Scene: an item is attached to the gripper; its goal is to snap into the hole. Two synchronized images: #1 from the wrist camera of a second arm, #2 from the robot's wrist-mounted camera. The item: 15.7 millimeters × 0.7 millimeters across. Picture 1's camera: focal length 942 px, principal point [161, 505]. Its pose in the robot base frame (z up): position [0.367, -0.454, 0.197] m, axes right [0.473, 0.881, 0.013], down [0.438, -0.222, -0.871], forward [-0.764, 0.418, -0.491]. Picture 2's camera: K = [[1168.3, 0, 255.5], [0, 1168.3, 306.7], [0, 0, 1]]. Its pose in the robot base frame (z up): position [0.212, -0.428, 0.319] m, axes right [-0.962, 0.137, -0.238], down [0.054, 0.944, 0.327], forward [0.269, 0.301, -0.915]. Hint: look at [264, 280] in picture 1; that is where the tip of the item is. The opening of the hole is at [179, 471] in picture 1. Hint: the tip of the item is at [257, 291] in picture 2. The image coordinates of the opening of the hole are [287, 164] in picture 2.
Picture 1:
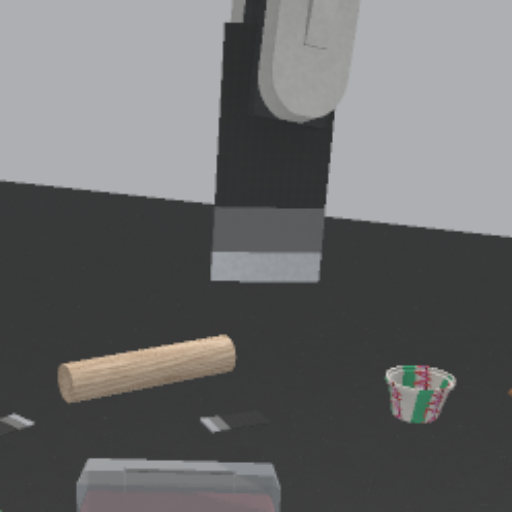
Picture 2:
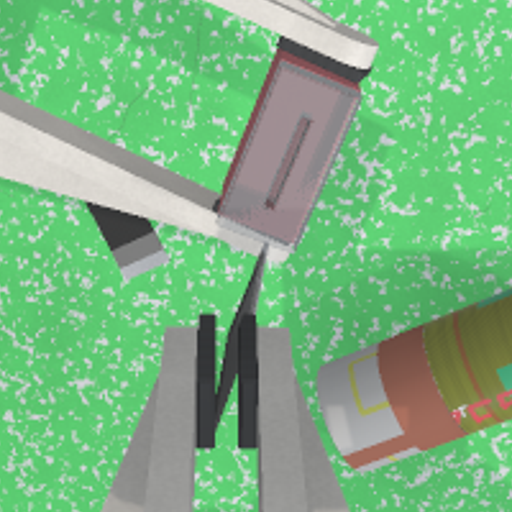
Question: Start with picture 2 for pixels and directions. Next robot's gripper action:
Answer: Swing the item's back end 6.7 deg right, pivoting on its tip. Roll it 11.8 deg clockwise, as seen from its back end. Move the item 4 mm right and 11 mm toward the camera. Then push it straight in.
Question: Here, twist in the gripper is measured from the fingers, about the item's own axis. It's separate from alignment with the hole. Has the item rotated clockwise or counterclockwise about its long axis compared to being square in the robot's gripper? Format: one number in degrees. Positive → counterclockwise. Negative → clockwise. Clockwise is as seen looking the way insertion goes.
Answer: -8.9
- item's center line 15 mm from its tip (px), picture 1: [273, 169]
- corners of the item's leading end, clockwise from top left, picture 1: [210, 280], [316, 280], [318, 281], [211, 281]
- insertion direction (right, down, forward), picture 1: [-0.02, 0.96, 0.28]
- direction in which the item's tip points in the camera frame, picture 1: [-0.03, 0.92, 0.40]
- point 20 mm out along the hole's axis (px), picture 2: [286, 204]
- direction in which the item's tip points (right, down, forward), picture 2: [0.15, -0.39, 0.91]
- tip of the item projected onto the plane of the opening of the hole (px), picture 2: [262, 224]
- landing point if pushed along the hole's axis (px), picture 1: [254, 473]
